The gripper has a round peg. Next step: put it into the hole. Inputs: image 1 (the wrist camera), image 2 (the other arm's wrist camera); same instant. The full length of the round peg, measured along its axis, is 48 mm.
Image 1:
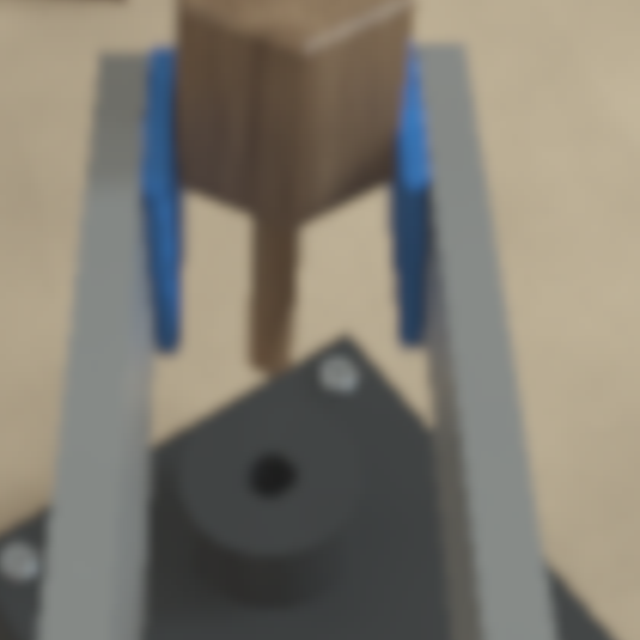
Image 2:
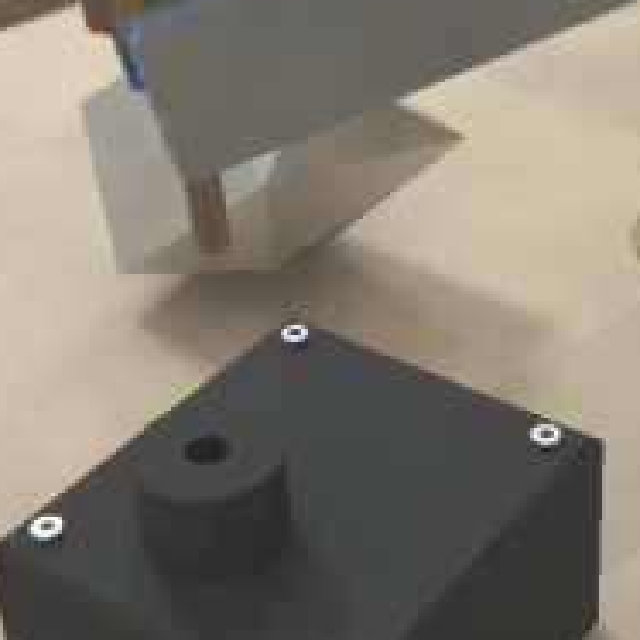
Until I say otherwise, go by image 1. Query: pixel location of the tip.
(269, 357)
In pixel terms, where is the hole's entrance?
(270, 474)
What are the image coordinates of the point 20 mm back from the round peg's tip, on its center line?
(277, 212)
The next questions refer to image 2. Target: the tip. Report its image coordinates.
(213, 246)
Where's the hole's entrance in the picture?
(207, 449)
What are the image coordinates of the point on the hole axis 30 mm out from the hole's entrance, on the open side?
(181, 235)
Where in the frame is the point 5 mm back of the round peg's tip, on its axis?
(207, 207)
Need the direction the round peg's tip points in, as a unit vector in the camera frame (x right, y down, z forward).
[0.10, 0.89, 0.45]
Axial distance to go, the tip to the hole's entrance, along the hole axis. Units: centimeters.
2.73 cm
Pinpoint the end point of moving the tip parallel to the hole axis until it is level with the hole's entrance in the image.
(234, 439)
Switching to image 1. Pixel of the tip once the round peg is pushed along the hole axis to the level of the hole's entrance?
(275, 504)
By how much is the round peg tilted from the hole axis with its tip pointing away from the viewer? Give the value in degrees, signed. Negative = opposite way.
-2
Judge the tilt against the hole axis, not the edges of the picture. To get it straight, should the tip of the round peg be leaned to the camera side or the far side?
Lean it 2° to the far side.
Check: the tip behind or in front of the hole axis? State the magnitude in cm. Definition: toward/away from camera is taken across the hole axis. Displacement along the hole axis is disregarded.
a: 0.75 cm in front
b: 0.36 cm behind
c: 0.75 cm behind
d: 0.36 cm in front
d
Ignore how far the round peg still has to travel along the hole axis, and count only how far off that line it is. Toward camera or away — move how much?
3.6 mm away from the camera.
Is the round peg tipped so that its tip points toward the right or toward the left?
Its tip points toward the left.
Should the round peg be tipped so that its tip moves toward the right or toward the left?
Its tip should move toward the right.
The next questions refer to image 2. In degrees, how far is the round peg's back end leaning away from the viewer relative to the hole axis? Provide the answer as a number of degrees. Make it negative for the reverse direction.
3
